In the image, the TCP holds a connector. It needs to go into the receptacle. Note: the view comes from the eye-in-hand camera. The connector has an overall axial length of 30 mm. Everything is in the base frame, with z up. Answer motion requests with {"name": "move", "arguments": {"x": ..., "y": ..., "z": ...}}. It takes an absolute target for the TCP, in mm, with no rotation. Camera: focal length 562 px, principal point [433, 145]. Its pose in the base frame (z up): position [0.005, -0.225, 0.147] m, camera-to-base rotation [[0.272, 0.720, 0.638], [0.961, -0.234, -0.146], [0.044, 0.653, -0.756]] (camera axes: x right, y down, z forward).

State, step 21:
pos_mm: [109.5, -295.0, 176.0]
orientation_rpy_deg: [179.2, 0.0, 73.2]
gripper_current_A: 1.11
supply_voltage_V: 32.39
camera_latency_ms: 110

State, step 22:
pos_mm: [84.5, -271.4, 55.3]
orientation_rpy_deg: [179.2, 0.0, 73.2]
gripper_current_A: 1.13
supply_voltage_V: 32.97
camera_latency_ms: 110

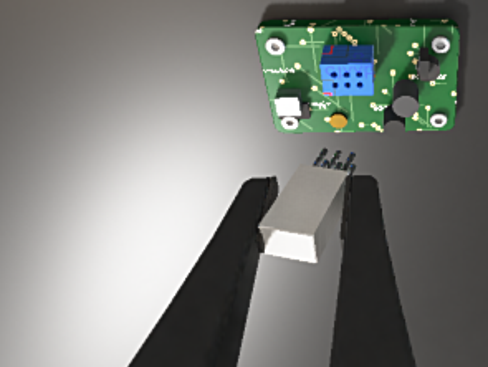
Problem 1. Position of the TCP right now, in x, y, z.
[84.5, -271.4, 55.3]

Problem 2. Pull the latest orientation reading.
[179.2, 0.0, 73.2]

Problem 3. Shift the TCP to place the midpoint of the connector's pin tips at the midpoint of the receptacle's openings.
{"name": "move", "arguments": {"x": 82.5, "y": -270.9, "z": 24.7}}

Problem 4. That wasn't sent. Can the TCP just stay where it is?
{"name": "move", "arguments": {"x": 84.5, "y": -271.4, "z": 55.3}}
